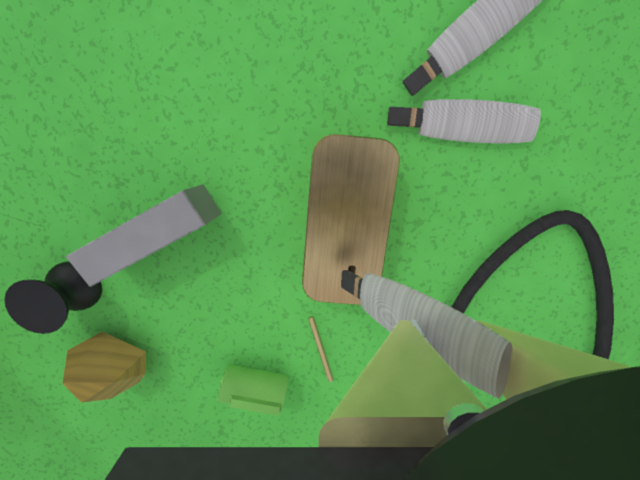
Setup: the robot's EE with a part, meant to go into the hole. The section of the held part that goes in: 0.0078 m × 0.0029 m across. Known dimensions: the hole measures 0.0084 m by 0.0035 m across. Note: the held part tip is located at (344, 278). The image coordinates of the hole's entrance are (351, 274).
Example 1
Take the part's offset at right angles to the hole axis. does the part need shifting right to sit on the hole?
yes
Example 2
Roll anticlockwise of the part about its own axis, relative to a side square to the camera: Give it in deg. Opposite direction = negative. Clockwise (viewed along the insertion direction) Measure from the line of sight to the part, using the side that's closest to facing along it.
31.1
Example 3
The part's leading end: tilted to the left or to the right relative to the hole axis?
Left
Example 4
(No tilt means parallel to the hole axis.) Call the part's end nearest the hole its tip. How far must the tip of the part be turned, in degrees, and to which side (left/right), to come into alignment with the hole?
27.5 degrees, right
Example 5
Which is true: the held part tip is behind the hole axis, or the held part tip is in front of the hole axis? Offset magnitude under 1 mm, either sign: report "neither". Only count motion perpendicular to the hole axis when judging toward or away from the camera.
In front
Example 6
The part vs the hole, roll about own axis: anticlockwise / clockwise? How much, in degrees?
1.0° anticlockwise
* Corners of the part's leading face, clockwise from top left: (341, 269), (347, 269), (346, 287), (340, 288)
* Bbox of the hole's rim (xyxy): [346, 265, 356, 283]
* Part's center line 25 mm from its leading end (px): (384, 301)
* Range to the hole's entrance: 13.8 cm
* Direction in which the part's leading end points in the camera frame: [-0.47, -0.20, 0.86]
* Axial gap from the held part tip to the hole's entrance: 12.8 mm
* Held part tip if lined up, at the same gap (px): (354, 286)
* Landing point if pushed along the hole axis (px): (341, 267)
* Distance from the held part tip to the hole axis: 5.4 mm
